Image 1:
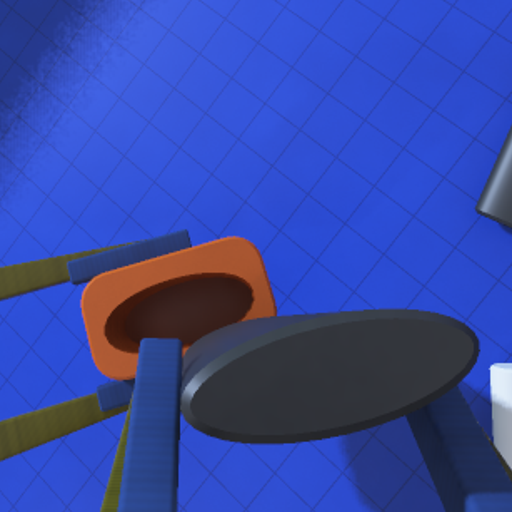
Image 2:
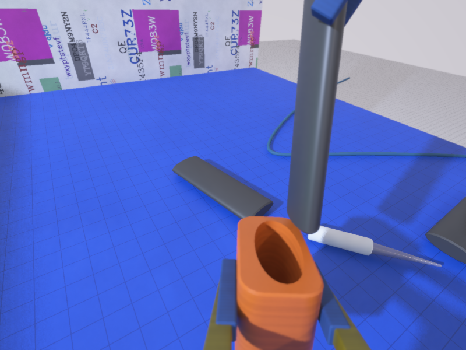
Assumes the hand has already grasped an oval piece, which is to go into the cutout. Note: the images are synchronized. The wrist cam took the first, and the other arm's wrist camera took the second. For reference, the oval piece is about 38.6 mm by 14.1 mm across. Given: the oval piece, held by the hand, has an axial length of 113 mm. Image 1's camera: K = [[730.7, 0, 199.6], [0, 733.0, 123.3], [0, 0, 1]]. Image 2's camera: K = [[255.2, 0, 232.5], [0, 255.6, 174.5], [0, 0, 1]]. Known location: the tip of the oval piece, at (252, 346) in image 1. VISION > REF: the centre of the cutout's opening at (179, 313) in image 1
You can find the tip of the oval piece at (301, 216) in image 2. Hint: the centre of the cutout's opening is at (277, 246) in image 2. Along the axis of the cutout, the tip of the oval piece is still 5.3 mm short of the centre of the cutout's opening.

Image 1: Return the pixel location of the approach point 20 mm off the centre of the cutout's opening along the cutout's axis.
(172, 313)
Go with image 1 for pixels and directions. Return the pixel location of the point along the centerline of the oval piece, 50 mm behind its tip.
(273, 354)
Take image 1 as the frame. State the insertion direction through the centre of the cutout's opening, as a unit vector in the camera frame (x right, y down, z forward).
[0.05, 0.24, 0.97]
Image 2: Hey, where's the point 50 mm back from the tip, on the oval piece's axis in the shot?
(312, 110)
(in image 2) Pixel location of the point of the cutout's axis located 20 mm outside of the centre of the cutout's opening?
(281, 203)
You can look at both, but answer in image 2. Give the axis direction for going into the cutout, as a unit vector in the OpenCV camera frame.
[-0.03, 0.94, 0.33]
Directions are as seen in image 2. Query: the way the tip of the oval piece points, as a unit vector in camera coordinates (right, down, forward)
[-0.03, 0.97, 0.25]
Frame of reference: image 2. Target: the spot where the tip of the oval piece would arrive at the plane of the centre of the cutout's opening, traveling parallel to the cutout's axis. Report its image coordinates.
(300, 226)
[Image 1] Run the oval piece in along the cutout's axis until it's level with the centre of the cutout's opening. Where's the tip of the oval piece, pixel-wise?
(251, 345)
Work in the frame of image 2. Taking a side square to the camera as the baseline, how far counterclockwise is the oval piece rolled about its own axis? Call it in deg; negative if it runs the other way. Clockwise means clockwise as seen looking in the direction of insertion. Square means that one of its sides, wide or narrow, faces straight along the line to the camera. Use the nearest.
12
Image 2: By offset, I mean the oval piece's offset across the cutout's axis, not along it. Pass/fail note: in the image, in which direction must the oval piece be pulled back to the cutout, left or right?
Left
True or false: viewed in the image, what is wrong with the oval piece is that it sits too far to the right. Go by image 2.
True
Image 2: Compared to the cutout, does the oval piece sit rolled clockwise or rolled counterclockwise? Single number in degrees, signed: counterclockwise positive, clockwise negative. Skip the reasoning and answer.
-4
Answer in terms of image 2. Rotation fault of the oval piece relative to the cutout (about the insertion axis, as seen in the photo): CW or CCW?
CW
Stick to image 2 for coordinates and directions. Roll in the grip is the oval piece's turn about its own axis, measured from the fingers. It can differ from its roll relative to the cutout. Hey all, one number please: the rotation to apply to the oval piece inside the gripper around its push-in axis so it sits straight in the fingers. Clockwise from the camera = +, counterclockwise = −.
14°
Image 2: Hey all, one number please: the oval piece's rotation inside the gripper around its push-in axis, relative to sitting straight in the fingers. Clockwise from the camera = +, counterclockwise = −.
-14°
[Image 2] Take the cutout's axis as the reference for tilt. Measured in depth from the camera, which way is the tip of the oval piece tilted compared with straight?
Toward the camera
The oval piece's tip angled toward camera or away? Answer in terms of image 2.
toward
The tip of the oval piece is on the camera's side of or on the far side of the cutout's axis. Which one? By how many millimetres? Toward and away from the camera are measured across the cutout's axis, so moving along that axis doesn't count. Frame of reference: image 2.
far side, 20.2 mm
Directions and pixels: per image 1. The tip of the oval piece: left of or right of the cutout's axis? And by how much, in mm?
right, 20.4 mm
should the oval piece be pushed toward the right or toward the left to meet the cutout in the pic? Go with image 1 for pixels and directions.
toward the left
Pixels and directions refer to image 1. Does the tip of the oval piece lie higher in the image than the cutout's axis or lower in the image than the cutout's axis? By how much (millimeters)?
lower, 8.7 mm
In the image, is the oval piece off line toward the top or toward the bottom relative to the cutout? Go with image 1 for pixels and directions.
Toward the bottom
